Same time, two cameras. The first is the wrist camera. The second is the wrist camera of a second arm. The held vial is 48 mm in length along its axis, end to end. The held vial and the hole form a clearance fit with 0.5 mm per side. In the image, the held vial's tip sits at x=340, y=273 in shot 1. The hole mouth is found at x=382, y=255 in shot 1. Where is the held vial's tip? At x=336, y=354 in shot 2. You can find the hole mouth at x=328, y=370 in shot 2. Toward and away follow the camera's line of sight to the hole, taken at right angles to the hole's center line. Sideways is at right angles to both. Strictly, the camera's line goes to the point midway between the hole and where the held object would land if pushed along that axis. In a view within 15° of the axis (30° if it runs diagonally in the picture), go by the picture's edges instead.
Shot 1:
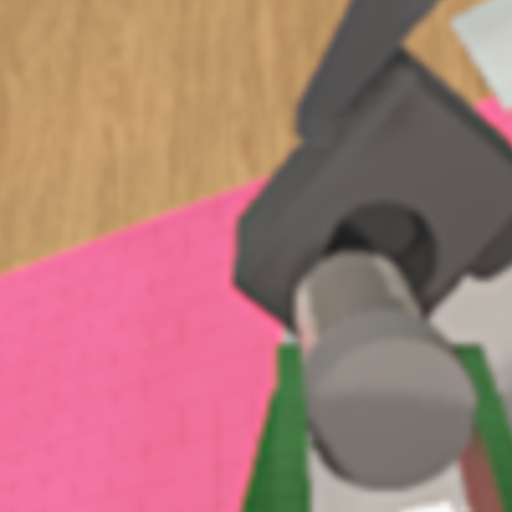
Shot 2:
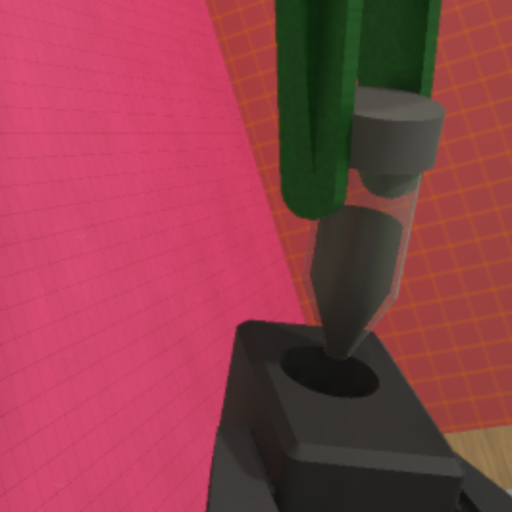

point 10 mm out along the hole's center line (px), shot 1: x=389, y=278
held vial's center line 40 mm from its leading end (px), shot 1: x=381, y=386
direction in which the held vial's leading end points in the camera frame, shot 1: [-0.05, -0.40, 0.92]
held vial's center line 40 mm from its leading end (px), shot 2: x=373, y=150
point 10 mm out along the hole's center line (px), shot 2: x=339, y=321
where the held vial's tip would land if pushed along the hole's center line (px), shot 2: x=336, y=355
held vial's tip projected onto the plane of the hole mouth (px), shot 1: x=340, y=272
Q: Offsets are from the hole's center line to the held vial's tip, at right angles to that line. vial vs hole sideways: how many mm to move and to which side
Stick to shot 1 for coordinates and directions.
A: 7 mm, right
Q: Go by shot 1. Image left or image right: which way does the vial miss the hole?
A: Image left
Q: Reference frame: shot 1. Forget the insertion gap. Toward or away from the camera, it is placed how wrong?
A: Too far away from the camera
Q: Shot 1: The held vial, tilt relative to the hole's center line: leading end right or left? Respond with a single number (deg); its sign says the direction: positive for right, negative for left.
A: -3
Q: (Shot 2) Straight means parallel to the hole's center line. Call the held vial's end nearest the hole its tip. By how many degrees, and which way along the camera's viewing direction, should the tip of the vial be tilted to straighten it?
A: 3° toward the camera
